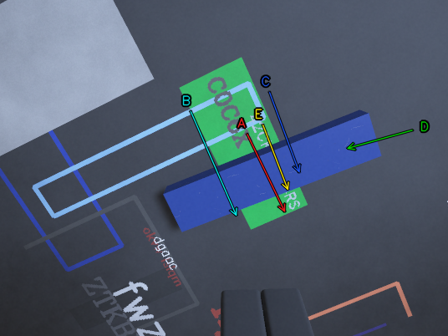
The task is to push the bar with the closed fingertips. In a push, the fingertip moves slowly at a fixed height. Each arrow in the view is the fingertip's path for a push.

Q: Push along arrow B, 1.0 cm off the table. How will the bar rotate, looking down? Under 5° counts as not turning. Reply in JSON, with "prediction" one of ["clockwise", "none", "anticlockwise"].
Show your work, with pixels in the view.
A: The push goes from (190, 111) to (236, 215).
In the view, it goes mostly down.
The center of mass is at (269, 171).
The push's line passes left of the center of mass.
Pushing down, left of the center of mass, turns it counterclockwise.
Answer: {"prediction": "anticlockwise"}
